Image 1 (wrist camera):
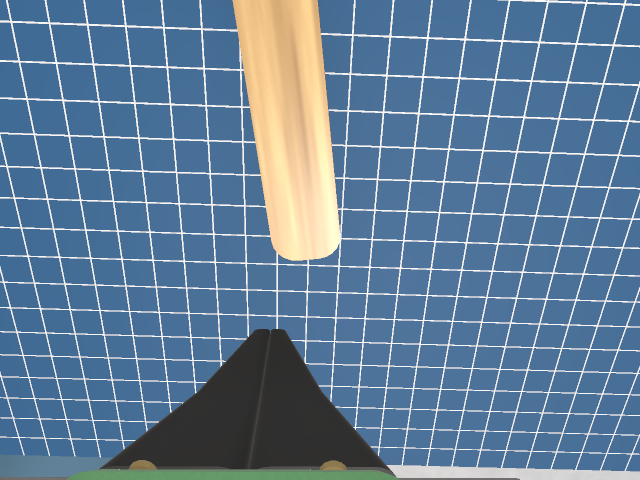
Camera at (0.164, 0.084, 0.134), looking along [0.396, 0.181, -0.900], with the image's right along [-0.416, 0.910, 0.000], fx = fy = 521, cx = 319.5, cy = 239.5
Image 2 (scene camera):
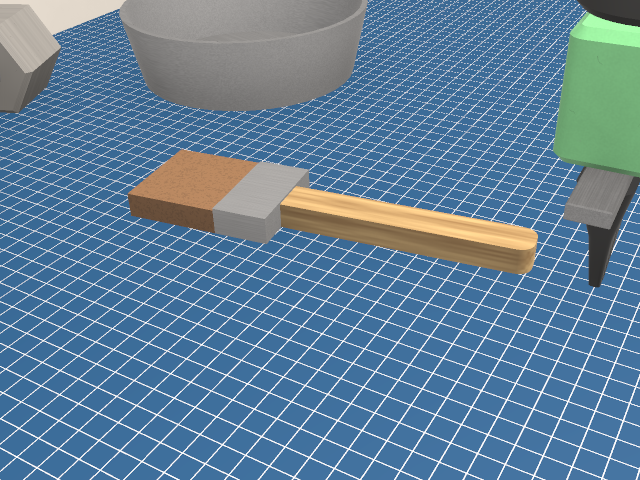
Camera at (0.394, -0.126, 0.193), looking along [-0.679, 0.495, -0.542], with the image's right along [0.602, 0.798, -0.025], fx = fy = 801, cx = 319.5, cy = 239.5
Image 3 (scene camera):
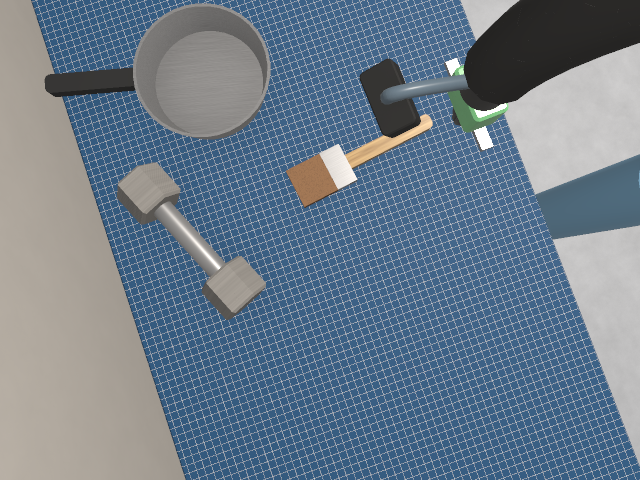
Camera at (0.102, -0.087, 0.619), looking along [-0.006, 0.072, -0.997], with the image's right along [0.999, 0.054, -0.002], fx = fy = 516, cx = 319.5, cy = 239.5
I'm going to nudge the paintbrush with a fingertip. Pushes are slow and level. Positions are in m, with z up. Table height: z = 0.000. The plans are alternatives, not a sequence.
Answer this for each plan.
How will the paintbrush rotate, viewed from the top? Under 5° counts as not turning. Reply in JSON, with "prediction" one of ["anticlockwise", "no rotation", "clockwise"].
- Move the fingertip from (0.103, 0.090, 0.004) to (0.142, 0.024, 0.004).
{"prediction": "anticlockwise"}
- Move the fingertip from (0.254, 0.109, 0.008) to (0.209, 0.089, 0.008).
{"prediction": "no rotation"}
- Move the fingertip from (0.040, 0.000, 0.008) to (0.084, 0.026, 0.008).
{"prediction": "no rotation"}
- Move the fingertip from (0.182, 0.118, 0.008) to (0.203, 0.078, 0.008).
{"prediction": "clockwise"}
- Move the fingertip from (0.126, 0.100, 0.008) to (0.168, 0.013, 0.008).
{"prediction": "clockwise"}
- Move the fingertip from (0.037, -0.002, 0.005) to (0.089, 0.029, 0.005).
{"prediction": "no rotation"}
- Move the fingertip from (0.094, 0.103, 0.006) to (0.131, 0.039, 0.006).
{"prediction": "anticlockwise"}
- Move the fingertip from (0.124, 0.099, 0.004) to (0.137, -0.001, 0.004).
{"prediction": "clockwise"}
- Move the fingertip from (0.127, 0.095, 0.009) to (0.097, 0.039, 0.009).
{"prediction": "anticlockwise"}
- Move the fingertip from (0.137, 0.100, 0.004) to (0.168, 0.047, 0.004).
{"prediction": "clockwise"}
